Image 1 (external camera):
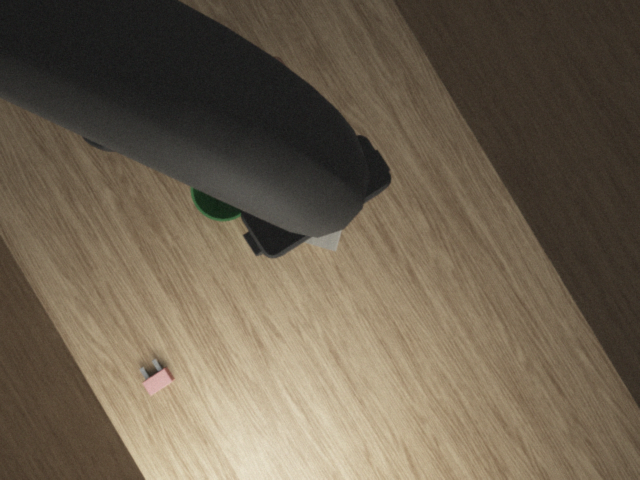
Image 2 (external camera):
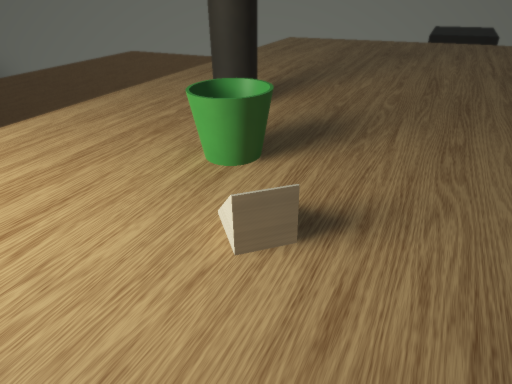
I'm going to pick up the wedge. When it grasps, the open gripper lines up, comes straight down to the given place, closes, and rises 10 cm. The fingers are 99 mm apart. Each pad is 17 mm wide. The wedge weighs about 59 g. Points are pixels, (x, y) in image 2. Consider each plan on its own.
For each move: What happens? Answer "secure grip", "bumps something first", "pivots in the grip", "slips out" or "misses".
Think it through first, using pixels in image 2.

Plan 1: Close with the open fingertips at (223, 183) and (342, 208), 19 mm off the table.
Way in: clear.
The fingers overlap it by 7 mm from their tips.
They meet a corner or a slope.
That's too steep for friction to hold.
Answer: slips out

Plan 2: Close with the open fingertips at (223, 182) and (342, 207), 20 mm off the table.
Way in: clear.
The fingers overlap it by 7 mm from their tips.
They meet a corner or a slope.
That's too steep for friction to hold.
Answer: slips out
